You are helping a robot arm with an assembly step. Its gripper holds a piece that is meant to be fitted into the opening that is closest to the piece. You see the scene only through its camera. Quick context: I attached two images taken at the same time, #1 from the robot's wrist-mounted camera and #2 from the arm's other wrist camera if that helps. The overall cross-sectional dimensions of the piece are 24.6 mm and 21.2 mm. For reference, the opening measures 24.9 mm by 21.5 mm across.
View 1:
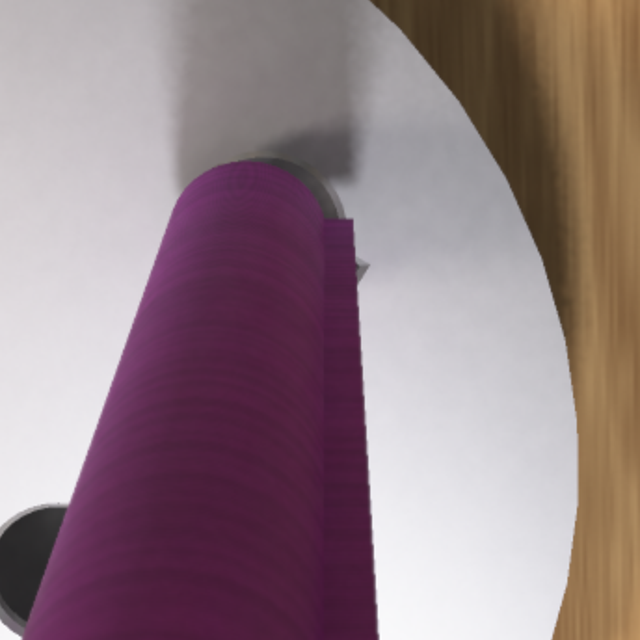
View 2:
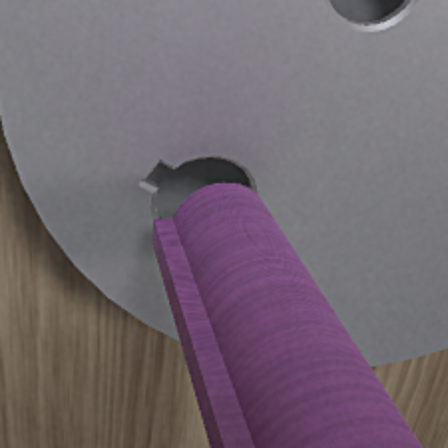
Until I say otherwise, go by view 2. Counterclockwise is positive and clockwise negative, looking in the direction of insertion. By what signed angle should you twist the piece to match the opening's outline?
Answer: -31°
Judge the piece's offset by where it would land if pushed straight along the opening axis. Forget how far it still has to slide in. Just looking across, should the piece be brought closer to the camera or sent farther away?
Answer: closer
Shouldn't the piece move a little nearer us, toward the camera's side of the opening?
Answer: Yes
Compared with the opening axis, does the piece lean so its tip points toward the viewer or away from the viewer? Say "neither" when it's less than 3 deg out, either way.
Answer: away
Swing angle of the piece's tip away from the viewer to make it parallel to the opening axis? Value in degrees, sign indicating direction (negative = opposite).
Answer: -8
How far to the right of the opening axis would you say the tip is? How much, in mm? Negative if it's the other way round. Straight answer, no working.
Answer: 1.6
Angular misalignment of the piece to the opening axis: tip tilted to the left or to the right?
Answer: left
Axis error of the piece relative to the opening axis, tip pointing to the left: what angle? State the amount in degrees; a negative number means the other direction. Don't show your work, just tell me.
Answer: 5
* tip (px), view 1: (247,237)
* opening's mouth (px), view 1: (264,234)
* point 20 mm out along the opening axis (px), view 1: (261,261)
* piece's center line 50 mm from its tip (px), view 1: (219,406)
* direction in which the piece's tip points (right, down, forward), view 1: [0.00, -0.38, 0.92]
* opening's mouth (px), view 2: (204,201)
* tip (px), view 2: (219,228)
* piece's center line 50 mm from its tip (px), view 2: (285,365)
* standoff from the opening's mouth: 8.9 mm
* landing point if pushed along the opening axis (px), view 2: (213,205)
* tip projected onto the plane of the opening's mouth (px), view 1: (249,226)
